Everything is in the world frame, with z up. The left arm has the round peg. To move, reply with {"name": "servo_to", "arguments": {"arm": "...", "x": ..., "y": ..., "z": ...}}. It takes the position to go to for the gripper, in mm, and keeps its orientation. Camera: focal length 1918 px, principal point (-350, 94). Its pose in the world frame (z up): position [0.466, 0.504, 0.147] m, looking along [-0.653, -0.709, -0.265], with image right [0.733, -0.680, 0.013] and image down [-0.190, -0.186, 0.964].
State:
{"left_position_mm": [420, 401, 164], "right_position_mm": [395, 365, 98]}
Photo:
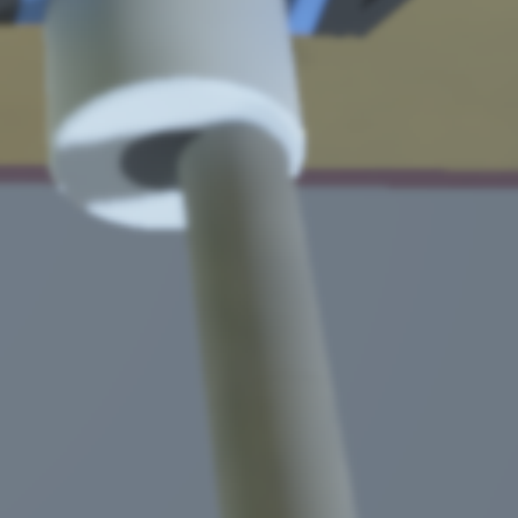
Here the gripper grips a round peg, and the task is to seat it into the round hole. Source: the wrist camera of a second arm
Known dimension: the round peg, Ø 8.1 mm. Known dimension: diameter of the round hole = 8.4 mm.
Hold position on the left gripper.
{"name": "servo_to", "arguments": {"arm": "left", "x": 420, "y": 401, "z": 164}}
